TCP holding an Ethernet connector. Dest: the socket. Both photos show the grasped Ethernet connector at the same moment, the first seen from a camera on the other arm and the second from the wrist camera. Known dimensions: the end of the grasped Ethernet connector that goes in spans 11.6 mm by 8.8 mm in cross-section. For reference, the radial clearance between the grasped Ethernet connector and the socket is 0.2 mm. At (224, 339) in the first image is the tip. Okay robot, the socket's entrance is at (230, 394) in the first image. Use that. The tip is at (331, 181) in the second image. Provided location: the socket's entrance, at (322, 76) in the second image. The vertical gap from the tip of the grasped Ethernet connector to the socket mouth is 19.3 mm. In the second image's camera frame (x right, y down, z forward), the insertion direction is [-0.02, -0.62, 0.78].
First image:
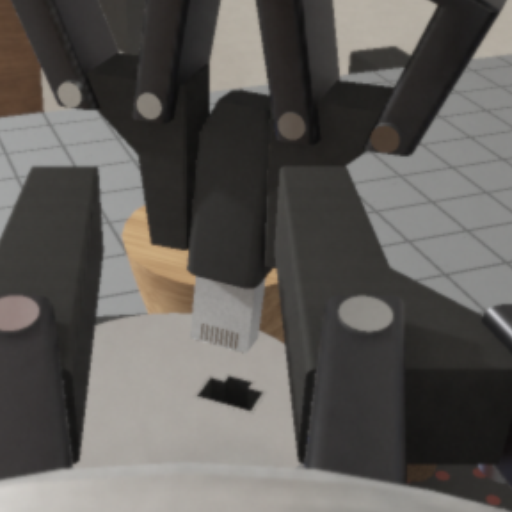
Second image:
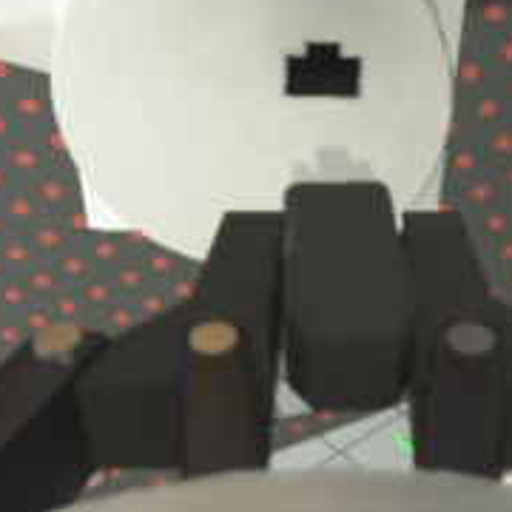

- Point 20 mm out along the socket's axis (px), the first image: (232, 314)
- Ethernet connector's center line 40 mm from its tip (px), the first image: (246, 141)
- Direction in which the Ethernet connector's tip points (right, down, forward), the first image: [-0.09, 0.90, 0.42]
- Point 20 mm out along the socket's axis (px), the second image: (323, 136)
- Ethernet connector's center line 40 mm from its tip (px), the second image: (348, 332)
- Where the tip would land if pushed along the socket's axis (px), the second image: (330, 120)
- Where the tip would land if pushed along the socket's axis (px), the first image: (222, 417)

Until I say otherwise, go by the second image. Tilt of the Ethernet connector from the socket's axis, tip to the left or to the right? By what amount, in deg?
Left, 2.2°

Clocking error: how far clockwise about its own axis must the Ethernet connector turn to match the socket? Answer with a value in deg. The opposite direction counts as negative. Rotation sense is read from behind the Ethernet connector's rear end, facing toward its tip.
+2.3

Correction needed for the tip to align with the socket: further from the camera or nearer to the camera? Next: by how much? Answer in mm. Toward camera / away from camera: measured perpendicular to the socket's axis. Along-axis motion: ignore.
Nearer, 7.7 mm

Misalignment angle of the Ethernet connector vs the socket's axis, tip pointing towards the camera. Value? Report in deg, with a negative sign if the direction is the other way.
-6.8

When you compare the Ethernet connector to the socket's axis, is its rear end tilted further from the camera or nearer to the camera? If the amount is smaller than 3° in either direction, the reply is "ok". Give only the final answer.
Nearer

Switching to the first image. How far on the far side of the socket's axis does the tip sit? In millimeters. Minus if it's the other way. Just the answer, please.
-7.6
